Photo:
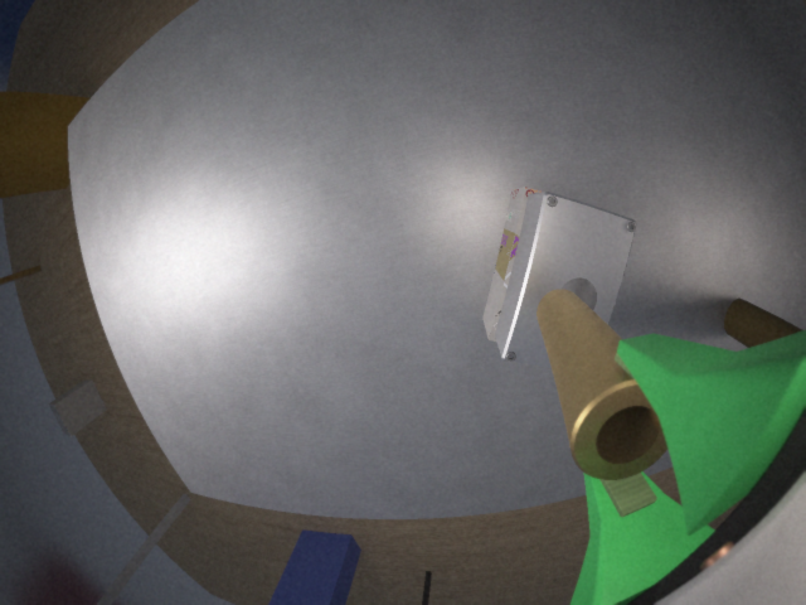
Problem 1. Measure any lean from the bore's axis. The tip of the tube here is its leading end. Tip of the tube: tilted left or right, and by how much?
Right by 11°
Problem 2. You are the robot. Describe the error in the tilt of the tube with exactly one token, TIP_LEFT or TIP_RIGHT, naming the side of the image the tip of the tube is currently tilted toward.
TIP_RIGHT
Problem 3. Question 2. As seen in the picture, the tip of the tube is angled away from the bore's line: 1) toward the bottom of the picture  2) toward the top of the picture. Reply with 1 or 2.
1
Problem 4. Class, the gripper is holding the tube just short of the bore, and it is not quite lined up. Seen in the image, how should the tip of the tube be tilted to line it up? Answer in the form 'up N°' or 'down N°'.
up 5°
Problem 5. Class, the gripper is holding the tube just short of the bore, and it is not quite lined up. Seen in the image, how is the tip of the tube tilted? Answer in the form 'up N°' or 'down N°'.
down 5°
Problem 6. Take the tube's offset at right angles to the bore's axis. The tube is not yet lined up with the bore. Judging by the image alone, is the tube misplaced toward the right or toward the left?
Toward the left
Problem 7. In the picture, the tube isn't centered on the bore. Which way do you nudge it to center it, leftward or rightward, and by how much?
Rightward, 21.1 mm
